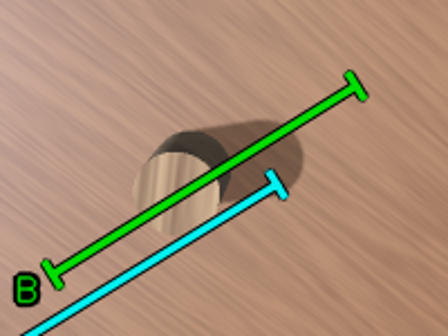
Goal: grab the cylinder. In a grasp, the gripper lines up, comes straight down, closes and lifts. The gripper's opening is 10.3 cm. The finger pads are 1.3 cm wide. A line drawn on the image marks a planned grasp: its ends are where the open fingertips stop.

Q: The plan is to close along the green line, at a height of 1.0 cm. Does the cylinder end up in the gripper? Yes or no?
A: Yes
